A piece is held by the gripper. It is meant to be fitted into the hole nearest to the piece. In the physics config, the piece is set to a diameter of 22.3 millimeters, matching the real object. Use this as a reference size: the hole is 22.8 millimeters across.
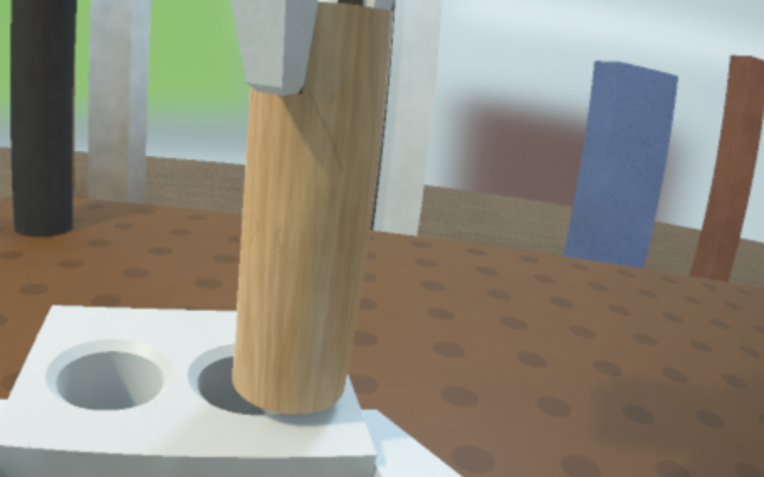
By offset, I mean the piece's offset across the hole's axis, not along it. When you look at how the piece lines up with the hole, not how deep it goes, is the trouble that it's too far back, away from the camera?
No
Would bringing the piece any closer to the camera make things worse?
Yes
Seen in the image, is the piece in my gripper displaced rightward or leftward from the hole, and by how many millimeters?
Rightward, 7 mm
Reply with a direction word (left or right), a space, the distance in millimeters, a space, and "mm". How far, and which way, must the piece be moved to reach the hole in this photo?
left 7 mm
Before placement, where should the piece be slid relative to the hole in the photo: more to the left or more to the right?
It should be slid more to the left.
